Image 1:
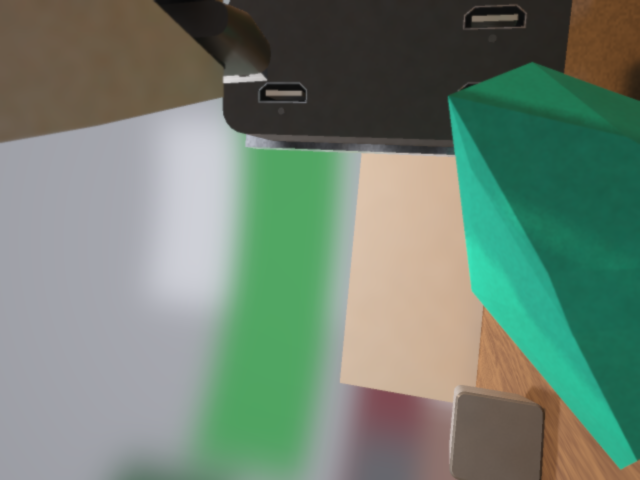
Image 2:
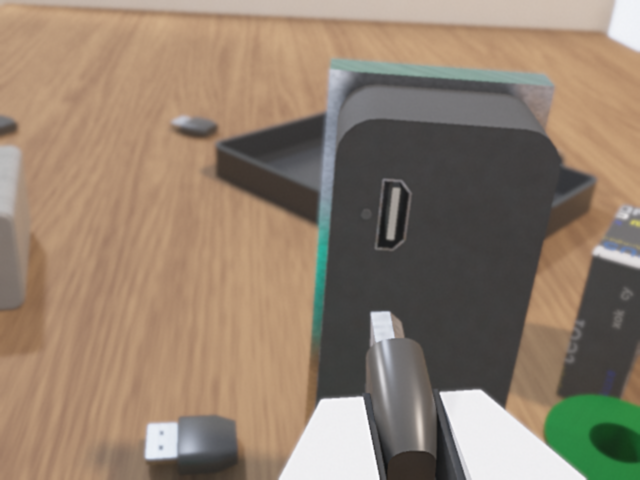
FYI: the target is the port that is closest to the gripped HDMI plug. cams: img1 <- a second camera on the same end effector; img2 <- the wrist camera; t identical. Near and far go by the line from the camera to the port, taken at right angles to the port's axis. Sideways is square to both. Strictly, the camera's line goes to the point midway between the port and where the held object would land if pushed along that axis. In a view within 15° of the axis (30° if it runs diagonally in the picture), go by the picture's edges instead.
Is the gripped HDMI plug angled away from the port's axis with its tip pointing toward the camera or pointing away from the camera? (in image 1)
Away
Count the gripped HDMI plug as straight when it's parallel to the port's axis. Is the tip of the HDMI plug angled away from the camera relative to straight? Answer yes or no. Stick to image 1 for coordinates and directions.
yes
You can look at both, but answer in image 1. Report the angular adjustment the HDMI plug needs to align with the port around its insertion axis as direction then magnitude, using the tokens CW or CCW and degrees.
CW 5
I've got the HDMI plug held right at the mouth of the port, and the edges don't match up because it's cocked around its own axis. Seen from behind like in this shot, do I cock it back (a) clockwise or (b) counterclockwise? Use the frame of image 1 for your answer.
a
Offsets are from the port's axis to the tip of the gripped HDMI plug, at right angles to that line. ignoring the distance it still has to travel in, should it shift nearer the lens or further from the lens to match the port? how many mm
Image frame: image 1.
further from the lens, 5 mm
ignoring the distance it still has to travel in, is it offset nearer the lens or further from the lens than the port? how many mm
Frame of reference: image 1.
nearer the lens, 5 mm
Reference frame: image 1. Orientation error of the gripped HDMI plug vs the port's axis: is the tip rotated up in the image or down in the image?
Down
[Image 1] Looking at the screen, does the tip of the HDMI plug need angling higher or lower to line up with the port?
Higher
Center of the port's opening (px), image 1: (282, 92)
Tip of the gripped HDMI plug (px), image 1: (236, 72)
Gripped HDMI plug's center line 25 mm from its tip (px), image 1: (187, 24)
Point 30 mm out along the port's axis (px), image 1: (237, 68)
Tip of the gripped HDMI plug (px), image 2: (385, 345)
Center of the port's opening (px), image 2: (393, 215)
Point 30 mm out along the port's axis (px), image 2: (402, 296)
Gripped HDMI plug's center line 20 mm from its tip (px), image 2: (403, 450)
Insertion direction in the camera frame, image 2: [0.04, -0.46, 0.89]
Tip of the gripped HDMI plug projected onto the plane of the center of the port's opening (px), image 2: (377, 233)
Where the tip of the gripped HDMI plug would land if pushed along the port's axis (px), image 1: (295, 102)
